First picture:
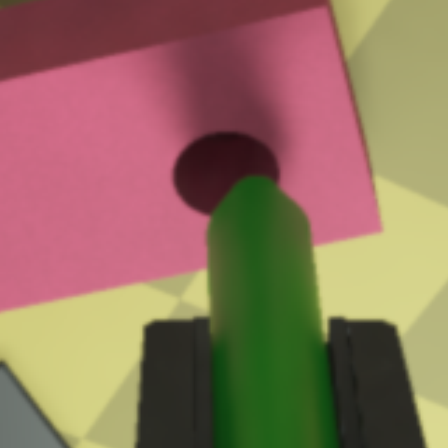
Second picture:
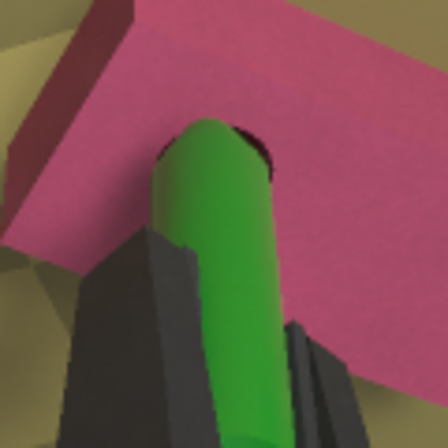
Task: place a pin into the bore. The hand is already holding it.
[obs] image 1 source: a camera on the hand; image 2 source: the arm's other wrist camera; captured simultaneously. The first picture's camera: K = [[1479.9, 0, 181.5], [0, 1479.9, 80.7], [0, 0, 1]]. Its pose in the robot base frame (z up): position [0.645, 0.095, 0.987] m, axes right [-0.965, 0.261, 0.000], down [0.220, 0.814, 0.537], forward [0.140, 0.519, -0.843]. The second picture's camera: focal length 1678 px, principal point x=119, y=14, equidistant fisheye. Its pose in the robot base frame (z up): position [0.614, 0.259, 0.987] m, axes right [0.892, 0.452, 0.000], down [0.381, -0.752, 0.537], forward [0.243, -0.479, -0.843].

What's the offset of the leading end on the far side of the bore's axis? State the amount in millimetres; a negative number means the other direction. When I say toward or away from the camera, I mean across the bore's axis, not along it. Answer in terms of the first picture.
2.5

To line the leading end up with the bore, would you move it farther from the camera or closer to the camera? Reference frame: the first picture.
Closer

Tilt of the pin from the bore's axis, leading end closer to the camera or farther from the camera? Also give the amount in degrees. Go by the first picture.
0°

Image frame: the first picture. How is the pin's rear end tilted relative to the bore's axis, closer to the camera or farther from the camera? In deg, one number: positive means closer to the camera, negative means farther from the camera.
0

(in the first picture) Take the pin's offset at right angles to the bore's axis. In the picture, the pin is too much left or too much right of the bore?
Too much right

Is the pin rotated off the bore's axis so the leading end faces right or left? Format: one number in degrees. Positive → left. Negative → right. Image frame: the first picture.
0
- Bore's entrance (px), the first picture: x=226, y=175
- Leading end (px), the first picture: x=255, y=195
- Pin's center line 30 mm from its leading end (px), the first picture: x=272, y=411
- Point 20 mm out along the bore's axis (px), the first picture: x=231, y=310
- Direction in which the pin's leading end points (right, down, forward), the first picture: [0.00, -0.53, 0.85]
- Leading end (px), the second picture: x=207, y=140
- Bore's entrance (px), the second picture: x=213, y=172
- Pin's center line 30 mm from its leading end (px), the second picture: x=220, y=381
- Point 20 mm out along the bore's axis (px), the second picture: x=225, y=324
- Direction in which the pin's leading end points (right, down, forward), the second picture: [0.01, -0.54, 0.84]
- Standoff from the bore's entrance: 0.2 mm
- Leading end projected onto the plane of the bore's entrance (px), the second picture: x=207, y=138
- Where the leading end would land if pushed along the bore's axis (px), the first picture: x=255, y=194

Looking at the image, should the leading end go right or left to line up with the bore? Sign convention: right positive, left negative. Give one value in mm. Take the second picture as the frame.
0.3
